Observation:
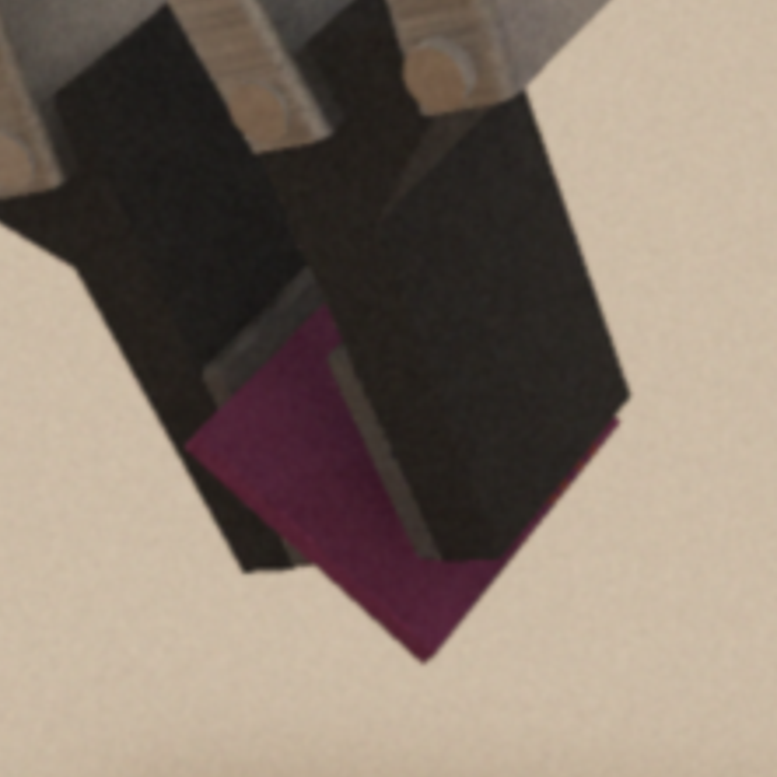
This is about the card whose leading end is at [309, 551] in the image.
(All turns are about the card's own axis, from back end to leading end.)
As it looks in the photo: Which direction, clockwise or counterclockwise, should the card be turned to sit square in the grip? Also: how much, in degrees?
clockwise, 32°

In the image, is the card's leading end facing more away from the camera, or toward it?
toward

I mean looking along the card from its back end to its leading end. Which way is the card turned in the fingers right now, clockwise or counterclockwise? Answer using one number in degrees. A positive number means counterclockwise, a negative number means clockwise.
-32
